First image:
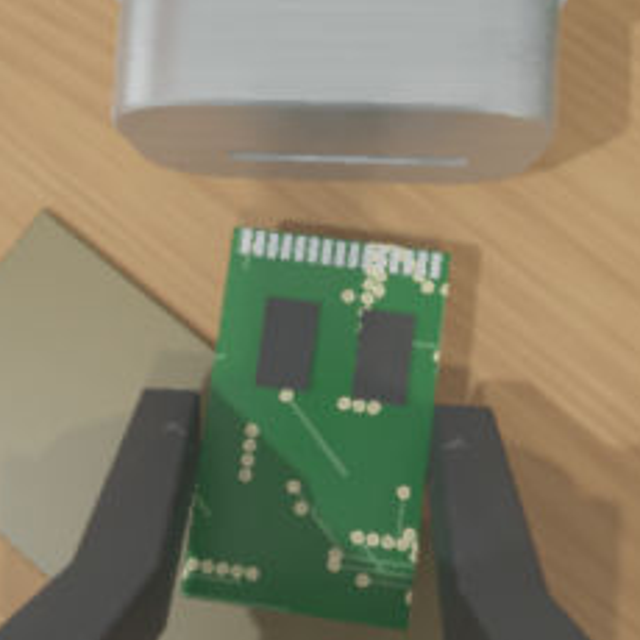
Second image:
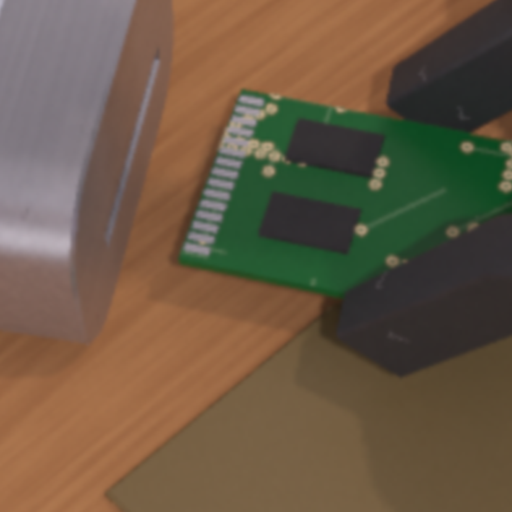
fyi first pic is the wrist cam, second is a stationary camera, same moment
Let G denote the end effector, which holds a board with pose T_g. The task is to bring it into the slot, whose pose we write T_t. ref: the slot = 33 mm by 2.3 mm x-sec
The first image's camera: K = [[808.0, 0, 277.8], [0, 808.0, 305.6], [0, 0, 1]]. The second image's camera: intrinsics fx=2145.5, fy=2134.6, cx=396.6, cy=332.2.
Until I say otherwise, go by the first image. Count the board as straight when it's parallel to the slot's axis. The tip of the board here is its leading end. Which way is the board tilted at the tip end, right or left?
Right
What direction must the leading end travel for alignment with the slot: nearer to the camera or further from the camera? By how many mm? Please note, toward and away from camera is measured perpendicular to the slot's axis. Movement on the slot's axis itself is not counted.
nearer, 5 mm
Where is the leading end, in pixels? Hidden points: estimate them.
(341, 240)
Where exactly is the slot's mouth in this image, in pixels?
(345, 158)
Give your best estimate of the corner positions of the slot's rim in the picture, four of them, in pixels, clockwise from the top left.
(231, 153), (462, 159), (460, 164), (233, 157)
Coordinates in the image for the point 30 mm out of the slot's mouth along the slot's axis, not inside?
(335, 367)
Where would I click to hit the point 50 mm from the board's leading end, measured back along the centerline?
(296, 584)
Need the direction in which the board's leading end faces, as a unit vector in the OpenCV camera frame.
[0.14, -0.98, 0.11]
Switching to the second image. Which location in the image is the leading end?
(210, 174)
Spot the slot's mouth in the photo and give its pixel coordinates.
(133, 144)
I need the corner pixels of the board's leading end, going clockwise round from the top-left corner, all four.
(240, 88), (241, 94), (178, 264), (177, 258)
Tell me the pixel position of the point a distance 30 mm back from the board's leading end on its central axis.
(411, 214)
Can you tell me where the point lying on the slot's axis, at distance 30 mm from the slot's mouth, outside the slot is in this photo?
(339, 174)
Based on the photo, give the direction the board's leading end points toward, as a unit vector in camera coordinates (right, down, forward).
[-0.97, -0.20, 0.12]
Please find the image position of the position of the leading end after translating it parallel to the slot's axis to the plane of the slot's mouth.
(135, 163)
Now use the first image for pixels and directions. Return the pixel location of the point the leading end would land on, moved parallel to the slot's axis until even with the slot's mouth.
(344, 167)
